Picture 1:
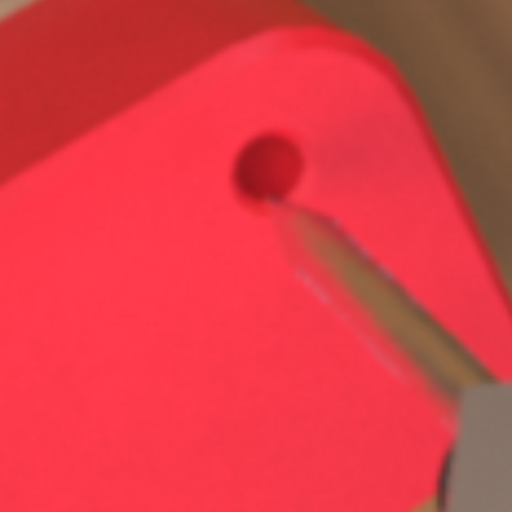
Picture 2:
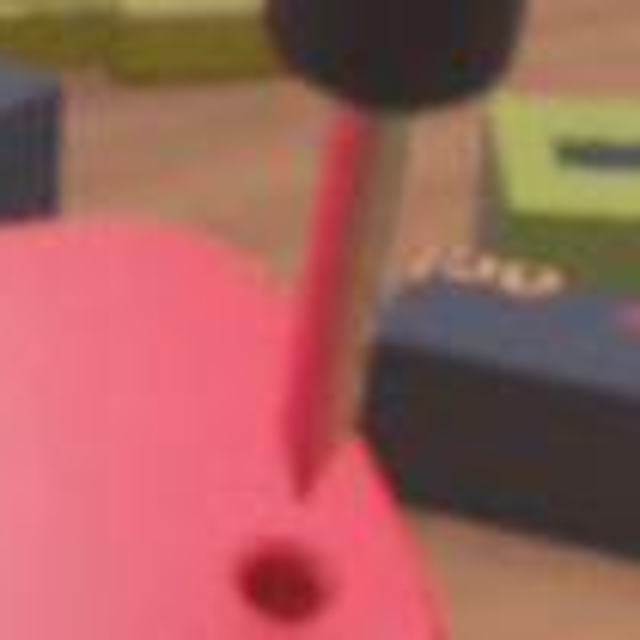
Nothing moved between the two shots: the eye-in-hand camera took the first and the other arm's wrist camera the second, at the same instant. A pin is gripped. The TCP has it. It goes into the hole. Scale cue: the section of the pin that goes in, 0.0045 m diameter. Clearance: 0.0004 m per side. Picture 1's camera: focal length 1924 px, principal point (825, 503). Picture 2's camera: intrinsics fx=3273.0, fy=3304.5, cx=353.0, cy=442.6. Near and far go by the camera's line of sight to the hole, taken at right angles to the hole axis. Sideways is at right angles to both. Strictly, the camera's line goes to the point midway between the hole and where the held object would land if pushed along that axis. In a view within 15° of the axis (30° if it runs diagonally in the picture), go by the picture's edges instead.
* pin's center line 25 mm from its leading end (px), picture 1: (438, 368)
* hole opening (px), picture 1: (274, 172)

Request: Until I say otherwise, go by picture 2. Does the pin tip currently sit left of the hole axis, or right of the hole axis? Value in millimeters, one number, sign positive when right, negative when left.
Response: -1
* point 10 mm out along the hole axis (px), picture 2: (322, 470)

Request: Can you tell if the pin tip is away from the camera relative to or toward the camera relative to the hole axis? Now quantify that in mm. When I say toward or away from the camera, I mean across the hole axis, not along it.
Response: away, 2 mm

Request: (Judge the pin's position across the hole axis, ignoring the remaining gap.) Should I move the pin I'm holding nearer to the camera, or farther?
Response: I should move it nearer.
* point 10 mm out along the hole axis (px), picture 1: (335, 219)
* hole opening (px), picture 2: (284, 579)

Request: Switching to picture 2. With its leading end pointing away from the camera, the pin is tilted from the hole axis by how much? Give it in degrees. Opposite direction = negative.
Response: +2

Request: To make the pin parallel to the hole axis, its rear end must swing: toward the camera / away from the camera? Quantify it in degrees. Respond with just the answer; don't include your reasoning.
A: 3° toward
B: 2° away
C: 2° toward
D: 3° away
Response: B
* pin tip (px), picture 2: (299, 501)
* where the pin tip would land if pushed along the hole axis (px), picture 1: (244, 179)
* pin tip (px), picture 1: (270, 200)
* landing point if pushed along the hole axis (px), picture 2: (283, 548)
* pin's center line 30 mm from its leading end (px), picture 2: (370, 125)
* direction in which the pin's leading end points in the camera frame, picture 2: [-0.13, 0.66, 0.74]

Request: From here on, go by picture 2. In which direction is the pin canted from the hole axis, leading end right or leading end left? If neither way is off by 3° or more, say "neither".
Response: right

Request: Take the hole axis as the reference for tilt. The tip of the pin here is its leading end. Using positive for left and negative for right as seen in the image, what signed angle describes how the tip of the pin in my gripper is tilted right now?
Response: -6°
